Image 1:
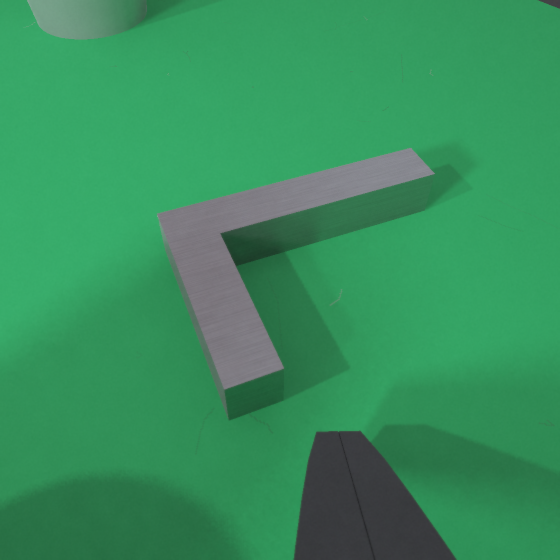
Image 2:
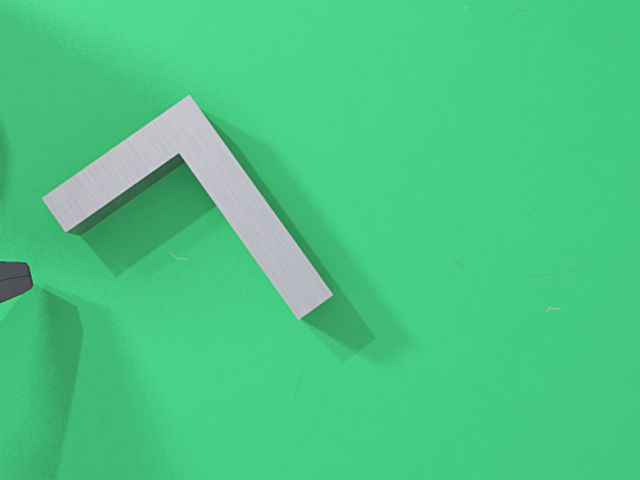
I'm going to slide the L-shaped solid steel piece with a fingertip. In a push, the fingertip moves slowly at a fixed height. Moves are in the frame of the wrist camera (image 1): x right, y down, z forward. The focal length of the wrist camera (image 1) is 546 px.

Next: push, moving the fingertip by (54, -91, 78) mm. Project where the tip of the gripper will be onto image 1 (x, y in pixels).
(454, 160)

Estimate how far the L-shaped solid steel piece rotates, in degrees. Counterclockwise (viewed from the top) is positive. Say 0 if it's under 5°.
0
